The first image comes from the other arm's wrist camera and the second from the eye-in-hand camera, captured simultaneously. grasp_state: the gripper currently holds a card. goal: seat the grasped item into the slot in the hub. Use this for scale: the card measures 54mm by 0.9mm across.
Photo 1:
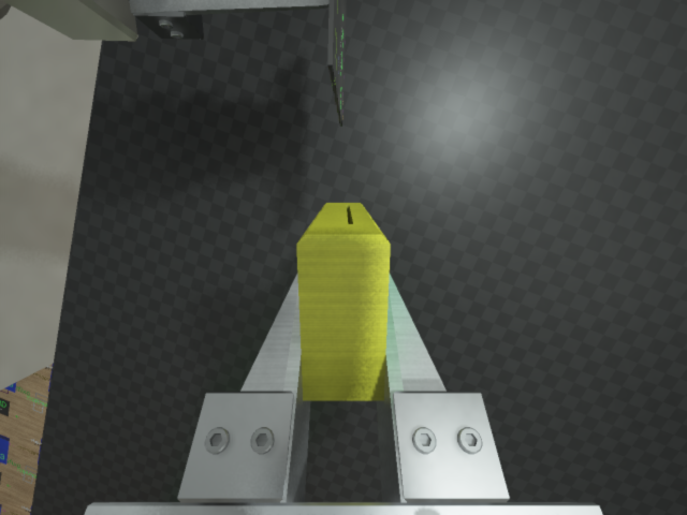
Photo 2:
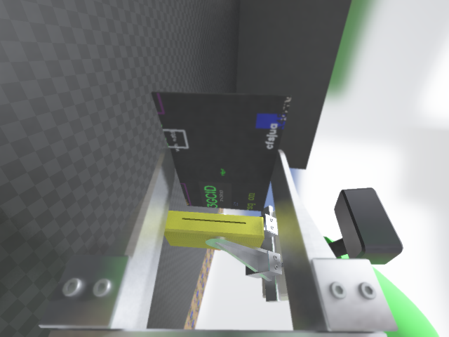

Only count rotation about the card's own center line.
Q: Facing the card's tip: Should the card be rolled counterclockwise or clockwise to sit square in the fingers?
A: Clockwise
